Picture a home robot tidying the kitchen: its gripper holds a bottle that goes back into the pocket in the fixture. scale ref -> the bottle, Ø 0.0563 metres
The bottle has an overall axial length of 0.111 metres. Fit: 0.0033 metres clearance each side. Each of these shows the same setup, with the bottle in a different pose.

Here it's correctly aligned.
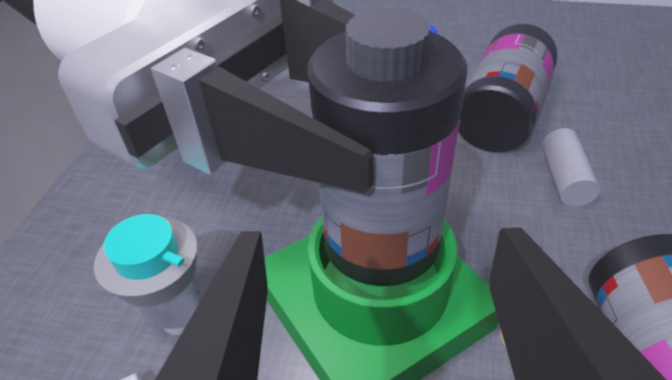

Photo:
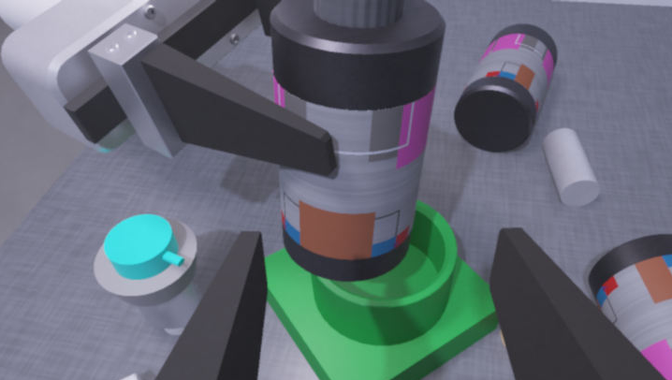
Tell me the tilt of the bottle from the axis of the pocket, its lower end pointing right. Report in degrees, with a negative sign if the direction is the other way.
-4
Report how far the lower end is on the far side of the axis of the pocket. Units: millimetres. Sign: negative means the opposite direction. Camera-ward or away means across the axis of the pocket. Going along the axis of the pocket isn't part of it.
-14
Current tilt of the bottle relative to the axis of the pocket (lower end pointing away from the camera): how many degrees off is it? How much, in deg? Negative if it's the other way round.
-6
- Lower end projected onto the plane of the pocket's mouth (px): (347, 267)

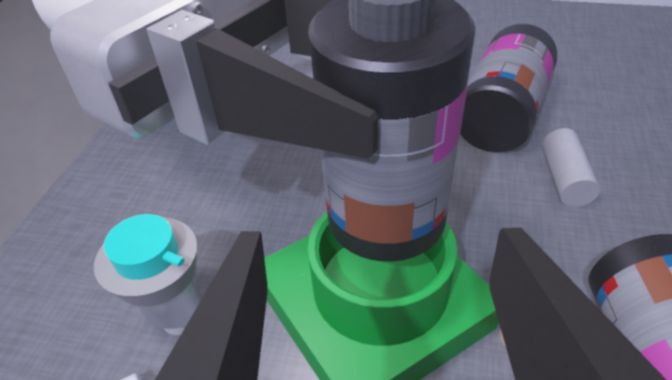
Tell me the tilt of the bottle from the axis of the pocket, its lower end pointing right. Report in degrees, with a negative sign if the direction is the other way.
0
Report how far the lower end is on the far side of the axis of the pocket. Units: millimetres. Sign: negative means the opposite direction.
5
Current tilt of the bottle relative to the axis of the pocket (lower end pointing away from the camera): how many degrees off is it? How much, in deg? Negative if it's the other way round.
1
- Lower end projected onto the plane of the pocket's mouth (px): (385, 236)

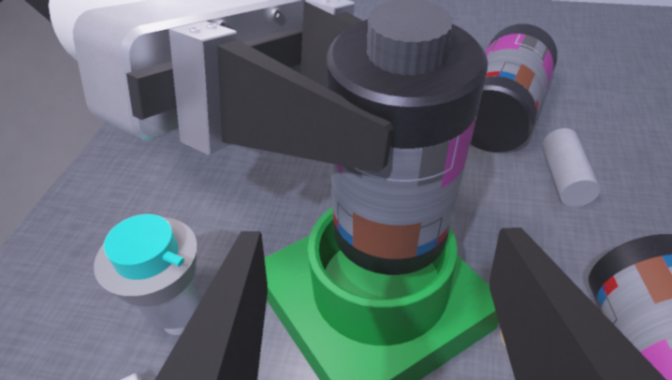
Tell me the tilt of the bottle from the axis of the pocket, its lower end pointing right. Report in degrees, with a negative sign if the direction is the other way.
-2
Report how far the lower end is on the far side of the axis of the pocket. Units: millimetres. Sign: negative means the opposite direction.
6
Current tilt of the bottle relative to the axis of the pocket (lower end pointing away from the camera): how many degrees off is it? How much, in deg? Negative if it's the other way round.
2
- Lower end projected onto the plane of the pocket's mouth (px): (389, 235)

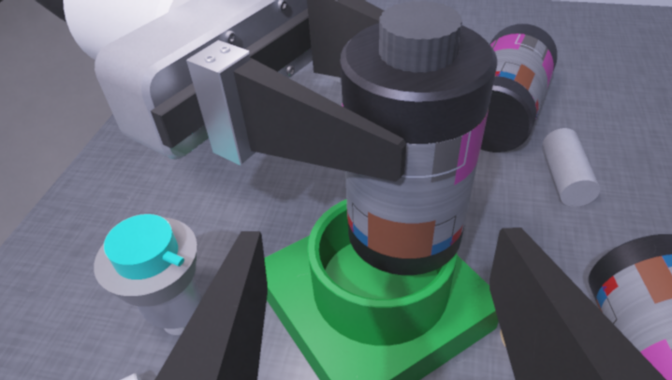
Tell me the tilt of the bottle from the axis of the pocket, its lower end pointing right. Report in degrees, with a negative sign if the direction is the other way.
0
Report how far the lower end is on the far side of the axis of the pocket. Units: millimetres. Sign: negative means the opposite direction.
8
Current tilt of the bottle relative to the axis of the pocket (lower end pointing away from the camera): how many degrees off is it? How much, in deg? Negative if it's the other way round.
0
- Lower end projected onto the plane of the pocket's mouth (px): (404, 233)

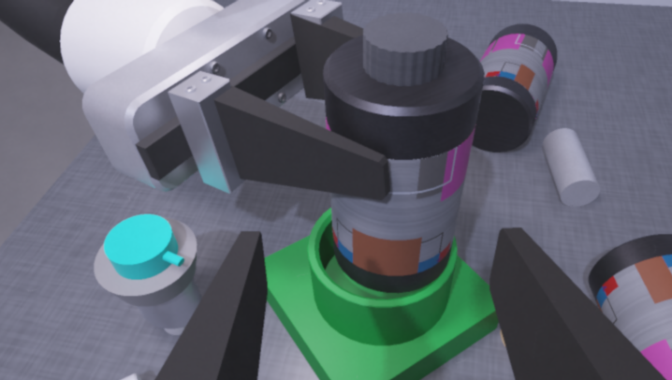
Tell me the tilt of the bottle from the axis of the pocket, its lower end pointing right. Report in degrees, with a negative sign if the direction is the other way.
-1
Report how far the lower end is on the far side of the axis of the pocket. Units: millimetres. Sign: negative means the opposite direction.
-3
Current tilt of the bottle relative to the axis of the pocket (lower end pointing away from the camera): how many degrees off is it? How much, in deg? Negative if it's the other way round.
-1
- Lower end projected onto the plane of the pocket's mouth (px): (391, 249)

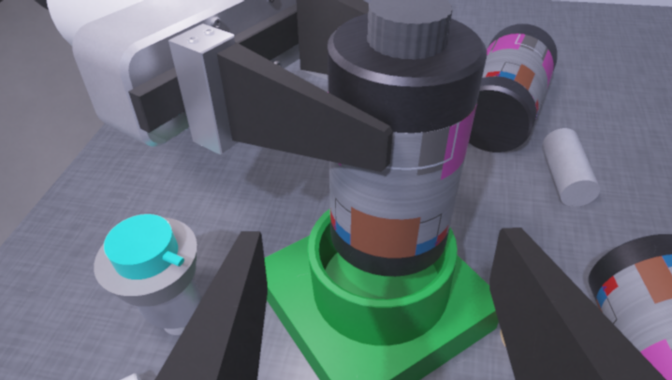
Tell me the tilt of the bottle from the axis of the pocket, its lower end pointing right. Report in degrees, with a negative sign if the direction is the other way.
-2
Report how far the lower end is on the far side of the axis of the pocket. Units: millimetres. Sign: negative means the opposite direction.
1
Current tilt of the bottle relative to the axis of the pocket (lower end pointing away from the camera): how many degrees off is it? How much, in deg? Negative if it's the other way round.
-3
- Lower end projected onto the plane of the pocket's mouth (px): (387, 241)
